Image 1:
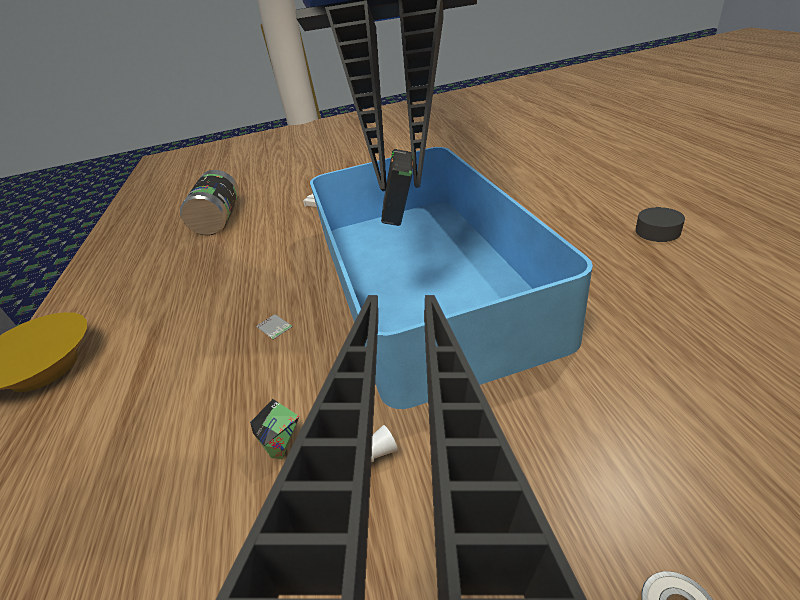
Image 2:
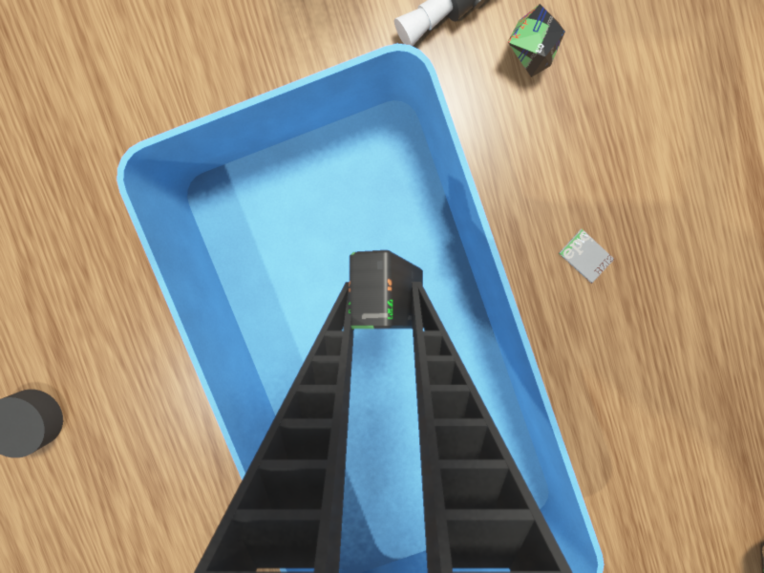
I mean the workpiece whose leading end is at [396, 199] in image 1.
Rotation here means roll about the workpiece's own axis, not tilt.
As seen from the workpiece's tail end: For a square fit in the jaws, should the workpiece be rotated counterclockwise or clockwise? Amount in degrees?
19° clockwise
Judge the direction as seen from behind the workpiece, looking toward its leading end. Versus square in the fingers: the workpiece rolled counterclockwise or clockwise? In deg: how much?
19° counterclockwise
